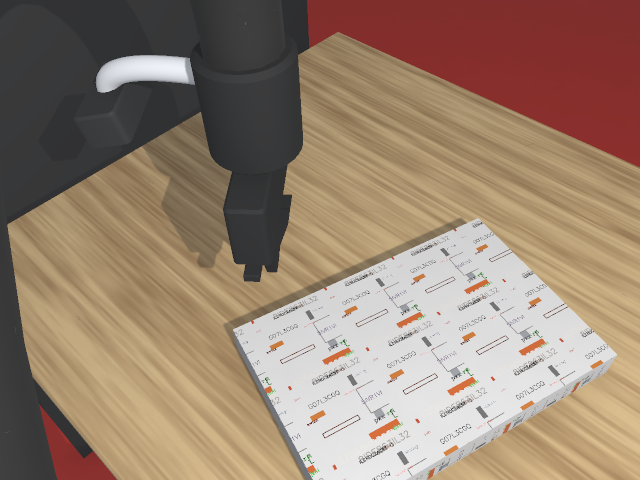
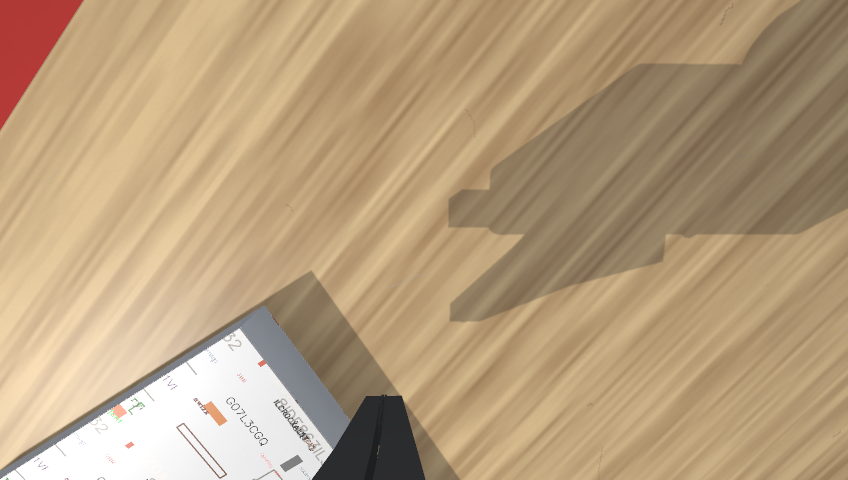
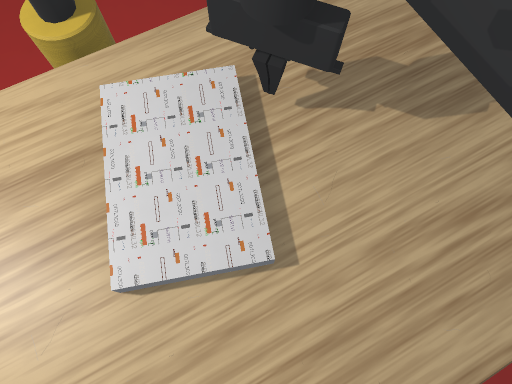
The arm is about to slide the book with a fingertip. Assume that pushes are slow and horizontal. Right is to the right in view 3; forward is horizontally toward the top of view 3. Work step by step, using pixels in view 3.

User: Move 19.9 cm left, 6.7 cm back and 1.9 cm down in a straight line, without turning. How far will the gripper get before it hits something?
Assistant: Path of the gripper's tip: [270, 91] to [76, 156]
Height above the table: 3.4 cm to 1.4 cm
After 10.3 cm, a finger hits the book at [178, 120].
Answer: About 10.3 cm
